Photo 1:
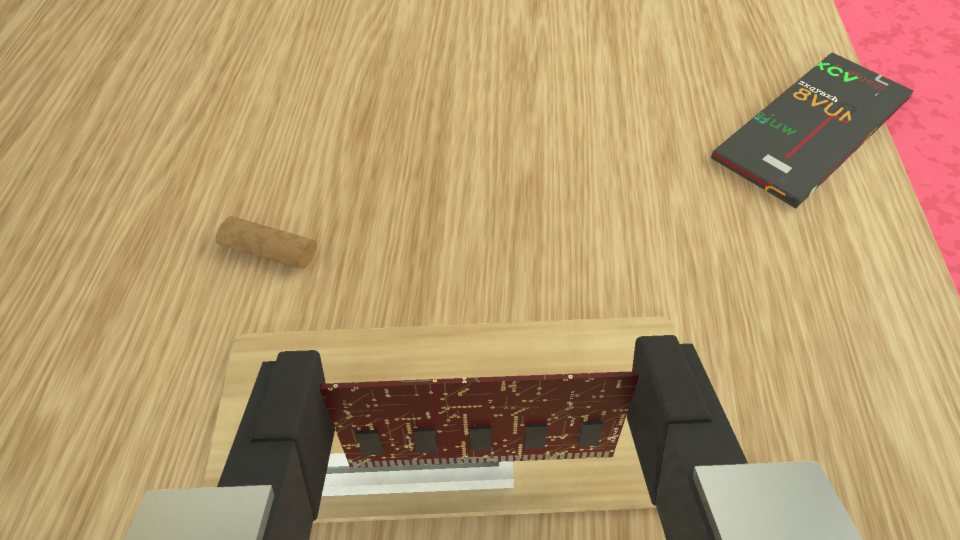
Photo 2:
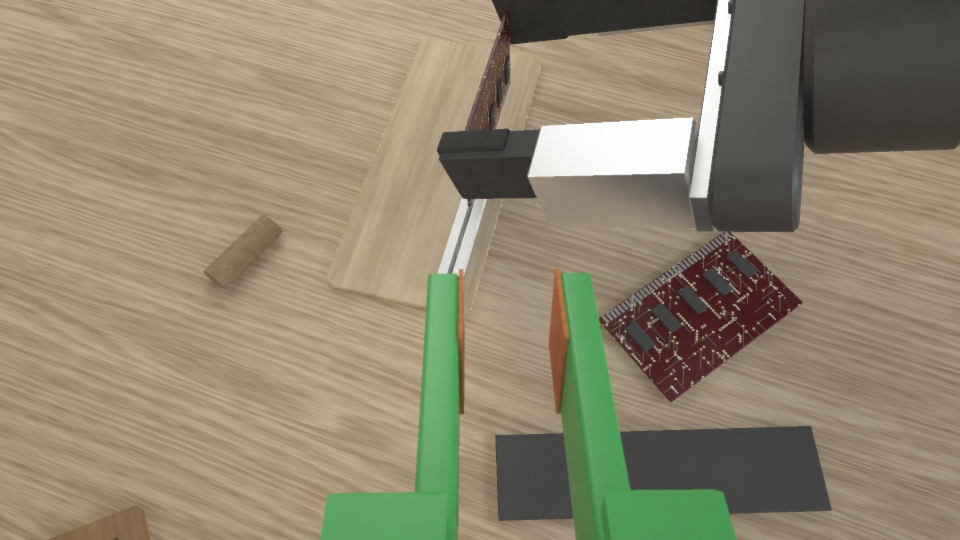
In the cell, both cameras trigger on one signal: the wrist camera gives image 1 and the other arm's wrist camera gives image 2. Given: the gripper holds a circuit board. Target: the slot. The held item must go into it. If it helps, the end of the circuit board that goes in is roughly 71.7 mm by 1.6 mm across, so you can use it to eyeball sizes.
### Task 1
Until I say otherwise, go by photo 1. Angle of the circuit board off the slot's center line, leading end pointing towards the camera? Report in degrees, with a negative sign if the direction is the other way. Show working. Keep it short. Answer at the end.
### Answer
If it were straight, the circuit board would be seen about 22° from end-on
It's seen about 24° from end-on
Its tail end leans 24 - 22 = 2° further from the camera, so its leading end points nearer to the camera
Answer: 2
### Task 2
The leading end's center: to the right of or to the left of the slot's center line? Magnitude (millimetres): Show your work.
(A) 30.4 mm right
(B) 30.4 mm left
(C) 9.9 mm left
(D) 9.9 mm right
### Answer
Leading end at [481, 460], slot at [369, 468]
Gap along the axis ≈ 3.9 mm
Pushed straight in, it lands at [481, 465]
Its miss has a component of 110.3 px to the right
Scale that way ≈ 3.63 px/mm
Offset = 110.3 / 3.63 = 30.4 mm
Answer: A
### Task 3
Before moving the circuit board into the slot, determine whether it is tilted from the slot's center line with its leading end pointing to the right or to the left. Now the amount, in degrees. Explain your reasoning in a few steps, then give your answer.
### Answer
Leading end at [481, 460]
30 mm back along its center line: [480, 407]
If it were straight, that would be at [479, 412]
The difference has a component of 1.8 px to the right
At about 4.17 px/mm, that's 1.8 / 4.17 = 0.4 mm
Its tail end leans asin(0.4 / 30) = 1° that way, so its leading end points to the left
Answer: 1° left
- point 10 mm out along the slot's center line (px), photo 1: [364, 454]
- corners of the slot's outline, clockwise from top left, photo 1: [244, 470], [495, 459], [495, 466], [242, 477]
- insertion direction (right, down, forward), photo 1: [0.02, 0.60, 0.80]
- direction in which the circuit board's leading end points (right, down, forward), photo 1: [0.01, 0.63, 0.77]
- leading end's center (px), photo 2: [490, 141]
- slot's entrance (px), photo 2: [471, 203]
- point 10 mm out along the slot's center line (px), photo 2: [471, 189]
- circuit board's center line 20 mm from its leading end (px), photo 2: [488, 110]
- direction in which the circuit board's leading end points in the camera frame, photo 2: [0.05, 0.50, 0.87]
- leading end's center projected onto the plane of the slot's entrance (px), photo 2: [490, 147]
